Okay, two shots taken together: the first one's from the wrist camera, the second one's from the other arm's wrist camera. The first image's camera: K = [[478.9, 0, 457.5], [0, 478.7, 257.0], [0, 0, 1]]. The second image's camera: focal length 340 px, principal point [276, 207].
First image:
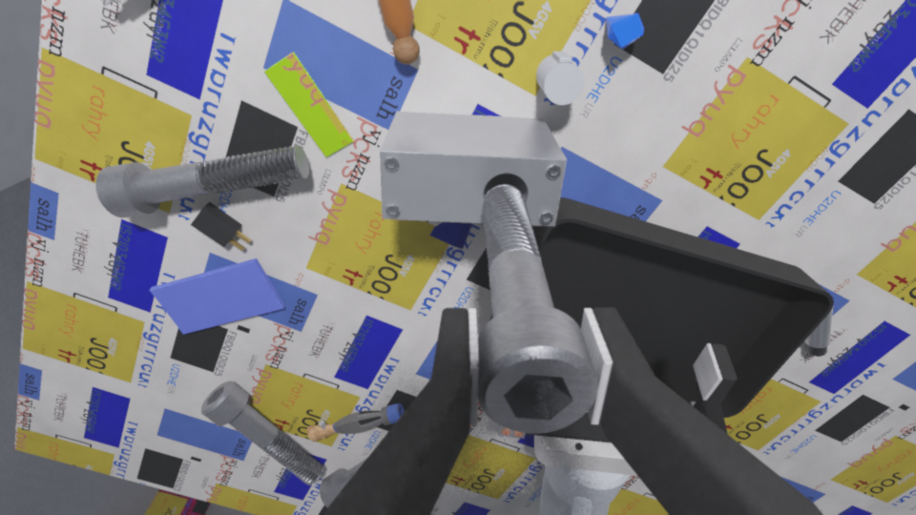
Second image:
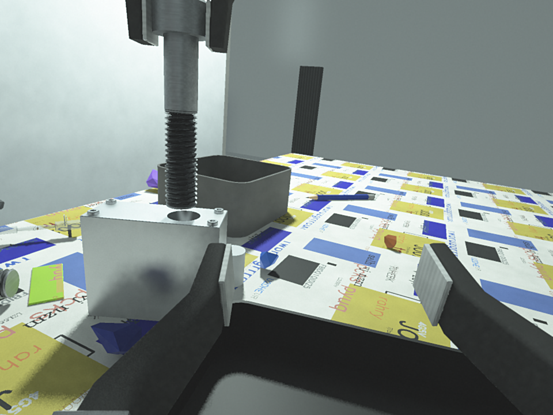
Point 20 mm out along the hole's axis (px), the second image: [184, 186]
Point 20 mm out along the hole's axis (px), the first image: [509, 212]
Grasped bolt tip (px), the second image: [181, 205]
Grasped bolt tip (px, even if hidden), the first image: [503, 203]
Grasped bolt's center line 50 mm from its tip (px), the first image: [513, 258]
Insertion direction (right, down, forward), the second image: [-0.09, 0.95, 0.30]

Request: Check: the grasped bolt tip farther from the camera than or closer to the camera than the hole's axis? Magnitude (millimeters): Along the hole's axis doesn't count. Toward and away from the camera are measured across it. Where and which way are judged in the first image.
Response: Farther, 0.9 mm
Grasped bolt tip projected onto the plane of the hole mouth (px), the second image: [181, 216]

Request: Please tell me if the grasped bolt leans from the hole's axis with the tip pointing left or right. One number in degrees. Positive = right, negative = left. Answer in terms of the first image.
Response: 0.3
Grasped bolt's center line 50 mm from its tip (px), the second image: [181, 126]
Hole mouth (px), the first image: [505, 194]
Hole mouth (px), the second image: [183, 215]
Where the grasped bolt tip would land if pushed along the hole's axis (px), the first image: [502, 197]
